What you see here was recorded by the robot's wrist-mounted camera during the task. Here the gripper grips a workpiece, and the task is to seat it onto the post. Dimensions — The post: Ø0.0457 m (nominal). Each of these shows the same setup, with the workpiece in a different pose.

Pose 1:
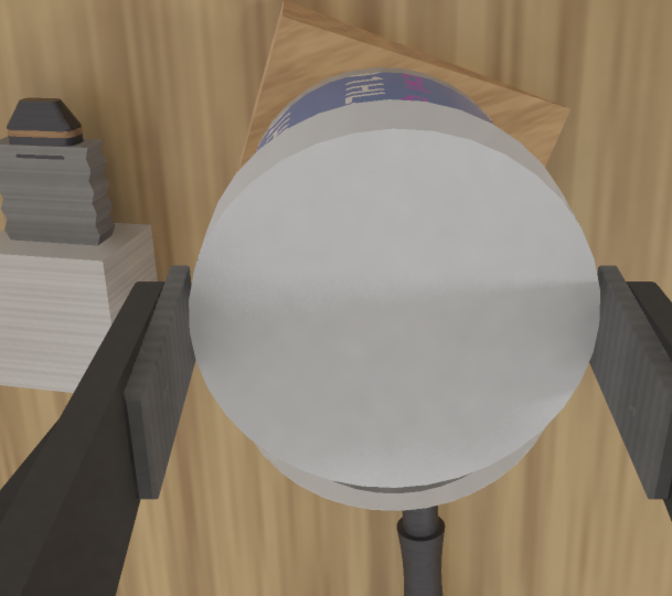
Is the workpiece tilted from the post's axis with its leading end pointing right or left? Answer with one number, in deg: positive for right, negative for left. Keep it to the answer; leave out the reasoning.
0
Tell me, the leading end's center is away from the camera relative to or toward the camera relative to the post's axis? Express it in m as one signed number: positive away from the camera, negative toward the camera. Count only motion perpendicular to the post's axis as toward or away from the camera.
-0.0170
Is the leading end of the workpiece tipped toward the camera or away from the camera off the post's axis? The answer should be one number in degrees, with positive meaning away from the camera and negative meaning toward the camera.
0
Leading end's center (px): (390, 283)
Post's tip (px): (396, 388)
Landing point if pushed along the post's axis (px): (389, 280)

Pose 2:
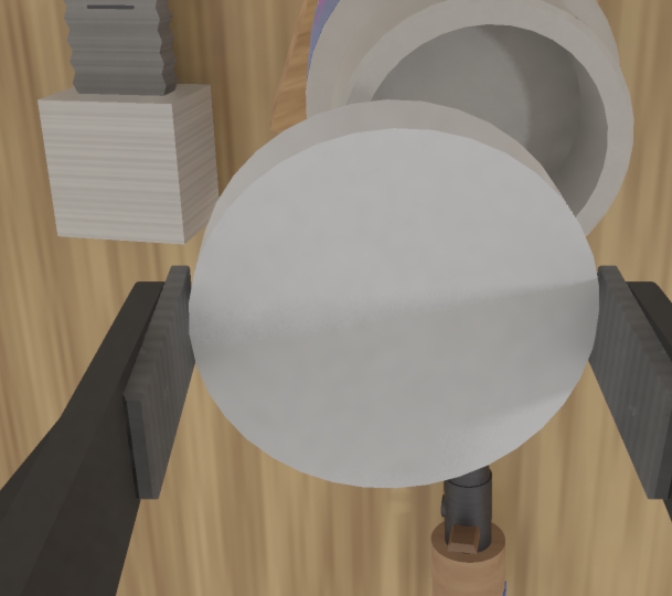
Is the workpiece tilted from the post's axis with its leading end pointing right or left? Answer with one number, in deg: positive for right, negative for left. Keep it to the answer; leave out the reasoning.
-1
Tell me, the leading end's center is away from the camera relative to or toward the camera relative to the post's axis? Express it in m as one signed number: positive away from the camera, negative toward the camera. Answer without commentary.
0.0044
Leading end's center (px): (388, 283)
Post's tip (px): (483, 151)
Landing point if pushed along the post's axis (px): (379, 206)

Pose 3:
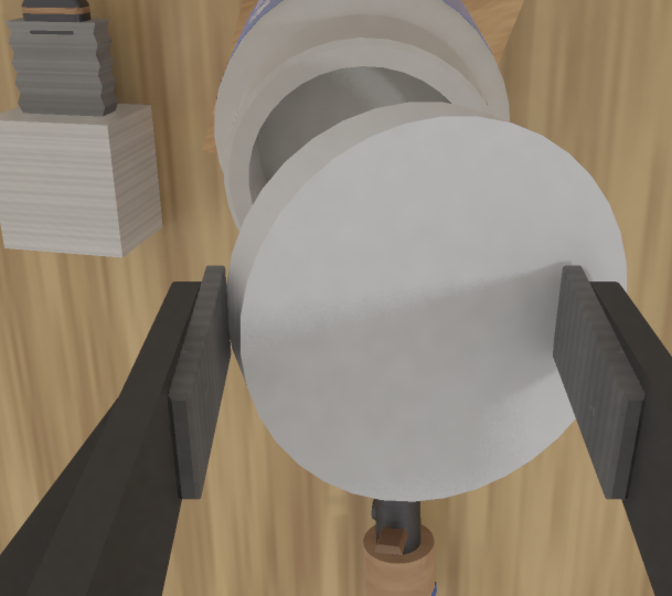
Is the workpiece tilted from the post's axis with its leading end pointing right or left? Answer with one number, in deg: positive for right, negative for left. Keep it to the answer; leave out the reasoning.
-16
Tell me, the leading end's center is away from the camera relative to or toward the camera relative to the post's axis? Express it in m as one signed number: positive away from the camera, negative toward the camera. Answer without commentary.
0.0025
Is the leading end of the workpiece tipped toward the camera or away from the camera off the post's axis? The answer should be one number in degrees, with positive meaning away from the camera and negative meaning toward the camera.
6
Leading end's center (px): (412, 291)
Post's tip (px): (364, 181)
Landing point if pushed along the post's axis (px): (399, 192)

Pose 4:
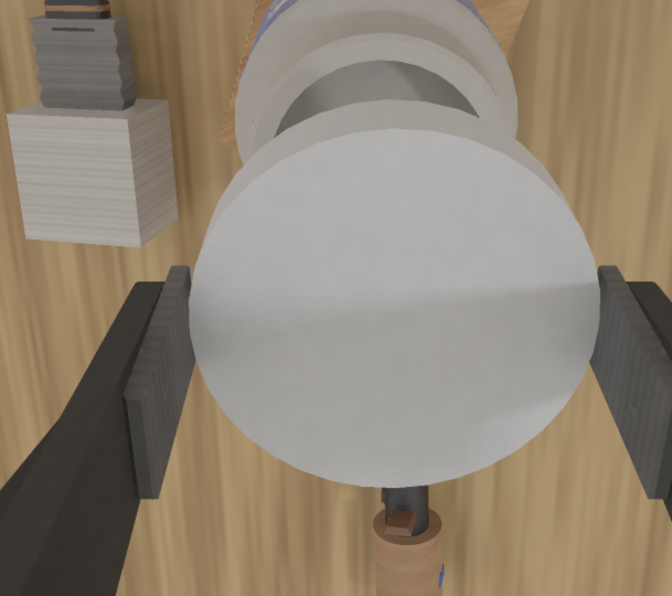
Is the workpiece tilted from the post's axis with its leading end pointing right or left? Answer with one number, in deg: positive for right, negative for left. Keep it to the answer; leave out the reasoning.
0
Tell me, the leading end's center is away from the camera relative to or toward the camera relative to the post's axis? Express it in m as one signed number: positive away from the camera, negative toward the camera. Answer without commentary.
0.0000
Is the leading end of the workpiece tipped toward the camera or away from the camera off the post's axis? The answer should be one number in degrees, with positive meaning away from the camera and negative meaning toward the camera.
0
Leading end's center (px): (390, 283)
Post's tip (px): (380, 170)
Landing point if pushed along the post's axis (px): (380, 170)

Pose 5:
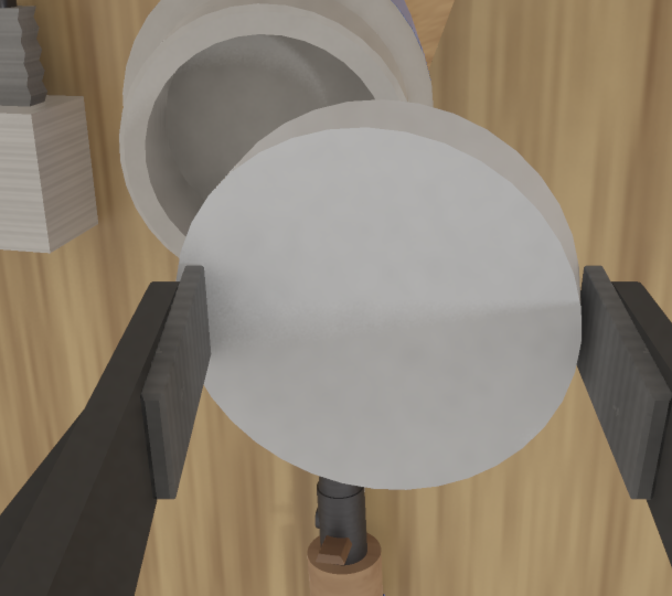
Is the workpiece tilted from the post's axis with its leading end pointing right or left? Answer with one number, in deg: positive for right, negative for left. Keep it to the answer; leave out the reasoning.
11
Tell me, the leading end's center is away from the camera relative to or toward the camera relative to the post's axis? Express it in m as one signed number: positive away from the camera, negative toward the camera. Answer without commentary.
0.0065
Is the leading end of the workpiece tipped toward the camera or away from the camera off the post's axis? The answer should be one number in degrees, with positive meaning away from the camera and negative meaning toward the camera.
-2
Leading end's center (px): (385, 284)
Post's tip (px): (268, 159)
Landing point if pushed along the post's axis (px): (379, 206)

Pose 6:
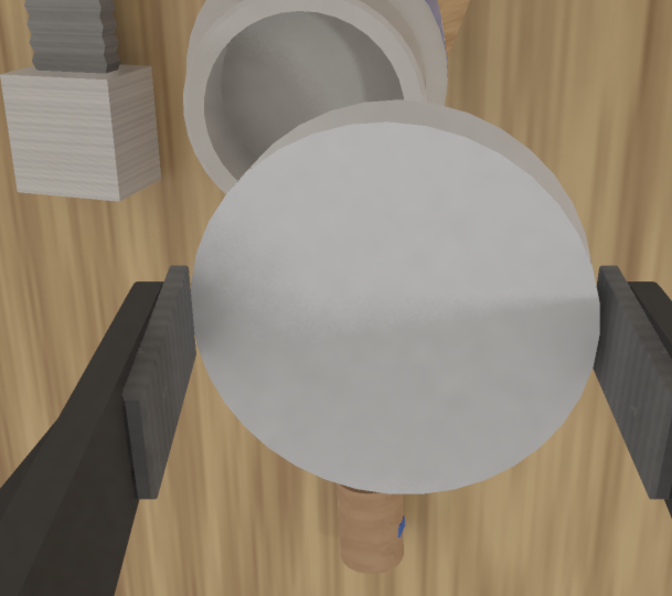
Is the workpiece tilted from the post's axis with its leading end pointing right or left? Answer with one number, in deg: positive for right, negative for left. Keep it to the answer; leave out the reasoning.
6
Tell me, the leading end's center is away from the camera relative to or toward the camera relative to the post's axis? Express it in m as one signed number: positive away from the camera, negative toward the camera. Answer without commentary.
0.0016
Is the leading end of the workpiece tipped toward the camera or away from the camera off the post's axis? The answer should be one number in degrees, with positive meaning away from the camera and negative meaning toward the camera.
2
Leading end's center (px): (398, 286)
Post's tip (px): (304, 114)
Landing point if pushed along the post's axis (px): (403, 142)

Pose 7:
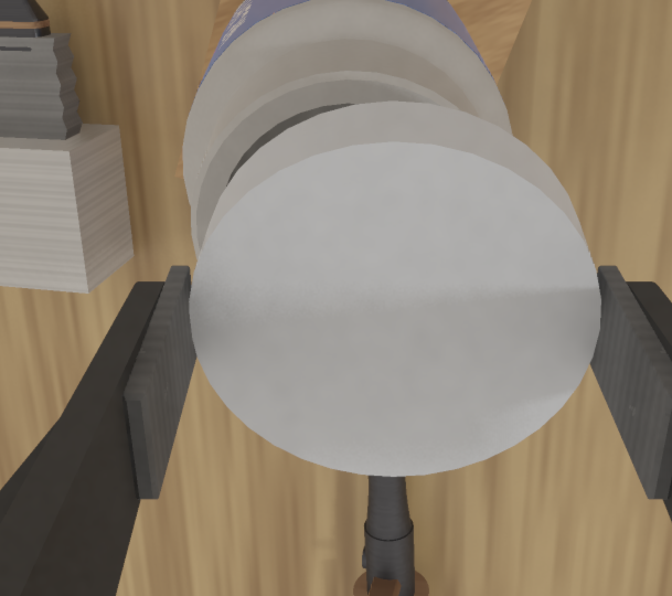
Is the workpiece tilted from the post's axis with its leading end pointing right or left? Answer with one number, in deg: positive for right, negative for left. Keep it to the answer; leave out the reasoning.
3
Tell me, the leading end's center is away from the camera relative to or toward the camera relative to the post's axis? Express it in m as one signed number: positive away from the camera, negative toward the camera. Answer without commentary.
0.0008
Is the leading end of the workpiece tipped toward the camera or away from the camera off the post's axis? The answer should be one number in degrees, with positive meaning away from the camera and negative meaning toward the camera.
-5
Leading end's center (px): (392, 278)
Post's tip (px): (350, 231)
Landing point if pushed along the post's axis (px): (387, 234)
